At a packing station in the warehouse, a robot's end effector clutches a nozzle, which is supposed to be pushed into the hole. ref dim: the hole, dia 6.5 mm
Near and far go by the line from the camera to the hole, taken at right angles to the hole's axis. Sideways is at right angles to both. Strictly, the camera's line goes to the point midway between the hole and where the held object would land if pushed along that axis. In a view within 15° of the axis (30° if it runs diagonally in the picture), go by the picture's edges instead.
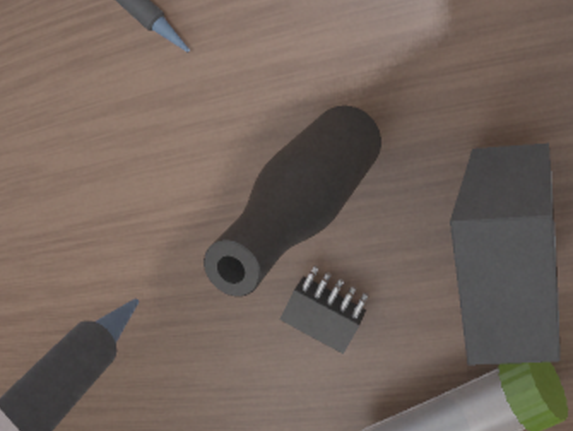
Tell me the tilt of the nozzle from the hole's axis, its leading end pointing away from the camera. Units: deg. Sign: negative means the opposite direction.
7.0

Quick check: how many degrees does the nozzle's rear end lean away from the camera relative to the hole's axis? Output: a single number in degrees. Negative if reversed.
-7.0

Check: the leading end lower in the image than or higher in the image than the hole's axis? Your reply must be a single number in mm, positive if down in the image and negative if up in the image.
-9.2
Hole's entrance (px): x=230, y=269
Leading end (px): x=136, y=301
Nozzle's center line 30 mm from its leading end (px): x=52, y=387
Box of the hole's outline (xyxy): [216, 255, 245, 283]
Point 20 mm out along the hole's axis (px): x=190, y=317
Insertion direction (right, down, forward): [0.13, -0.36, 0.92]
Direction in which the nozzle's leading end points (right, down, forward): [0.04, -0.29, 0.96]

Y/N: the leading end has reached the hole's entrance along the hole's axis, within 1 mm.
No
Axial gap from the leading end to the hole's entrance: 27.2 mm
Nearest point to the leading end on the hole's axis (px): x=173, y=337
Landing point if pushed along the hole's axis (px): x=199, y=238
